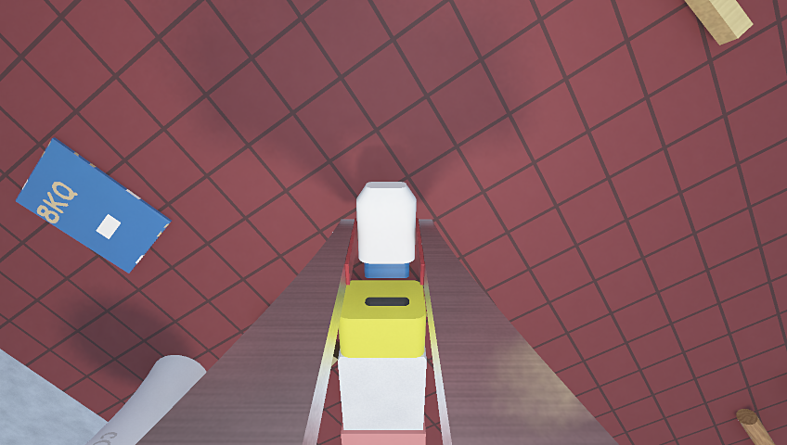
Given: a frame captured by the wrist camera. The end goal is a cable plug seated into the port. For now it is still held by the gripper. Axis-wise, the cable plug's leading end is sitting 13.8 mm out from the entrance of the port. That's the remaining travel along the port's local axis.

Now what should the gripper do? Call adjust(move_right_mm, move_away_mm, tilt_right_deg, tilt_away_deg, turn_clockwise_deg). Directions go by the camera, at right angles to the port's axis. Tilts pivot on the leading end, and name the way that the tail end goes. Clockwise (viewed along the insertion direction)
adjust(0.0, 0.0, 0, 0, 0)
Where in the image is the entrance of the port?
[387, 301]
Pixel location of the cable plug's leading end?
[386, 274]
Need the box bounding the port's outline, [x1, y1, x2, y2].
[365, 296, 409, 306]
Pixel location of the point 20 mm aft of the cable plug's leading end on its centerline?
[386, 232]
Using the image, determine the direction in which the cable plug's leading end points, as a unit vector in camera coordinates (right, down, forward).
[0.00, 0.90, 0.43]
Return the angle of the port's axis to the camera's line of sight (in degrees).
52°
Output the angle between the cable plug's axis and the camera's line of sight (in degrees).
56°
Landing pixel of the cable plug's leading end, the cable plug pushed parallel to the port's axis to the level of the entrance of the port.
[387, 301]
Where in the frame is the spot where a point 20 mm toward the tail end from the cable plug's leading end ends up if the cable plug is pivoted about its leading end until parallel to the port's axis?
[386, 232]
